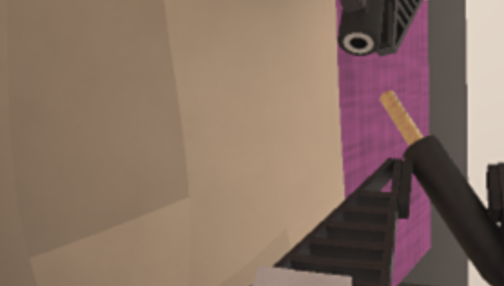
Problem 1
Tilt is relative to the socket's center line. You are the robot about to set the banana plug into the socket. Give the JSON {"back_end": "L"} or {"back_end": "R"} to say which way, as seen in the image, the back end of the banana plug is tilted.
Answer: {"back_end": "R"}
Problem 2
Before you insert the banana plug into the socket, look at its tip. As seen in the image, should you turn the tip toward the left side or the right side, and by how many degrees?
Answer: The right side, 30 degrees
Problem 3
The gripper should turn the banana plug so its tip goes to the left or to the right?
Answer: So the tip goes to the right.
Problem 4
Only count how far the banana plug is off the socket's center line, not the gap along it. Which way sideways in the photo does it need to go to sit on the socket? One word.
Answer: left
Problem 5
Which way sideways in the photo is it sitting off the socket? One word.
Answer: right
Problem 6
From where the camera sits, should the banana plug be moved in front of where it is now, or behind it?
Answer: in front
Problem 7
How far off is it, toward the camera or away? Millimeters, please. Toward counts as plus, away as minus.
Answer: -9.6 mm
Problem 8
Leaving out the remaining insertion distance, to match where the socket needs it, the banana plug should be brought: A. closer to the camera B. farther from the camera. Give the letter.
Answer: A
